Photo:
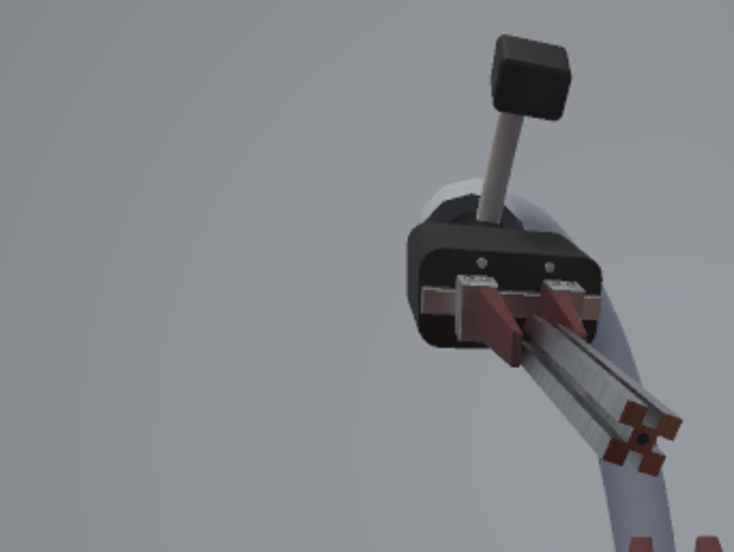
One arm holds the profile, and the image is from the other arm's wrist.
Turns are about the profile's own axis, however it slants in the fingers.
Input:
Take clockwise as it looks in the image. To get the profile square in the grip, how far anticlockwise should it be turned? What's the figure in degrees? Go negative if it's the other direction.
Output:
19
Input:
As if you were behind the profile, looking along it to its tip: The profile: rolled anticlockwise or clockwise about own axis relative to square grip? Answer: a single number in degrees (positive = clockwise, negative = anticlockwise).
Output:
-19
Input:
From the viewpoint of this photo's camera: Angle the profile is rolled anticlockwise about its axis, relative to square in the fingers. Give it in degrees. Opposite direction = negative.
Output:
-19
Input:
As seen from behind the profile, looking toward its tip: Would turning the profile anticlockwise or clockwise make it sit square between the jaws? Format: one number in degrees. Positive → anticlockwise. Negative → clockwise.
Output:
-19
